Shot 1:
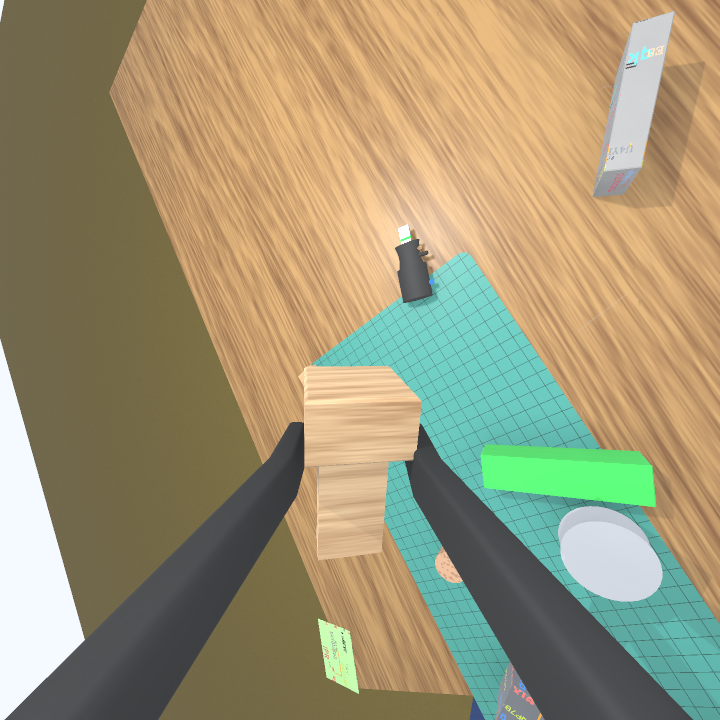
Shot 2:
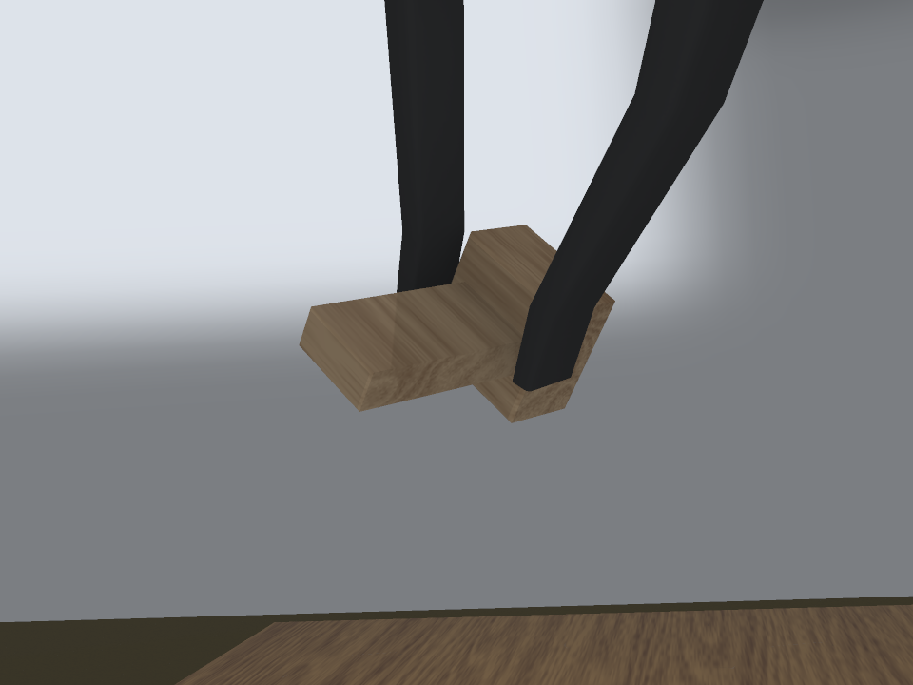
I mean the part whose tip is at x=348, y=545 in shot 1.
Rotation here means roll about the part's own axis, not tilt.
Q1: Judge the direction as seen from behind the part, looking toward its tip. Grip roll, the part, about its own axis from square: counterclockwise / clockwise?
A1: Counterclockwise
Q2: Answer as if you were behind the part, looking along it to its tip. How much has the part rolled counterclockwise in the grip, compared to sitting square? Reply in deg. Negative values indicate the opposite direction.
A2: +10
